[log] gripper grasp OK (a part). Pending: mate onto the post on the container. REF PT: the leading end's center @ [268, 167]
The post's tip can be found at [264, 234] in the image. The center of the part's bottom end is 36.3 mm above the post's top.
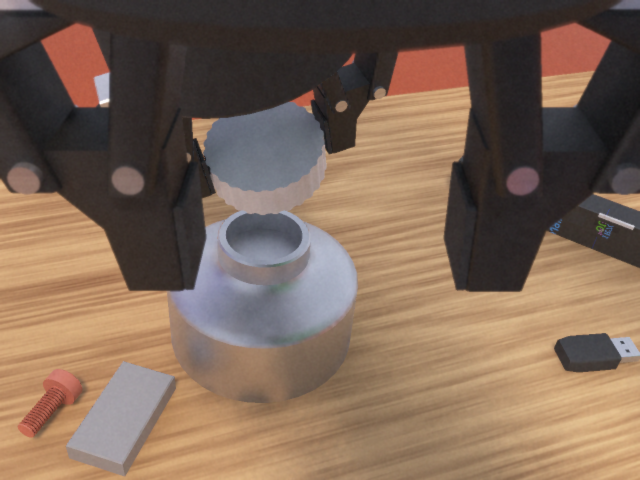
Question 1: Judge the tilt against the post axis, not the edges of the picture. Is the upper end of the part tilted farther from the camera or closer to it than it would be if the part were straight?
closer
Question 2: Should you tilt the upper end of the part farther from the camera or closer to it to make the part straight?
farther
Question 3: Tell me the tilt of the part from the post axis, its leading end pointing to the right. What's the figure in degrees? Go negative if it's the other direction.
+8
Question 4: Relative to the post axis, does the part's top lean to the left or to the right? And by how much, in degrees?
8 deg left
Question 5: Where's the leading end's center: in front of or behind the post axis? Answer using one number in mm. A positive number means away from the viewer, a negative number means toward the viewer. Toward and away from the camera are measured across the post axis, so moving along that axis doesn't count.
-2.1
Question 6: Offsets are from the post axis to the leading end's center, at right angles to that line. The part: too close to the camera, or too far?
Too close
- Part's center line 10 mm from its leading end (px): [265, 150]
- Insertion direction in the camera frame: [-0.07, 0.76, 0.65]
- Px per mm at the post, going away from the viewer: 1.5
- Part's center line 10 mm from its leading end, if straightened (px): [268, 145]
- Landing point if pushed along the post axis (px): [266, 237]
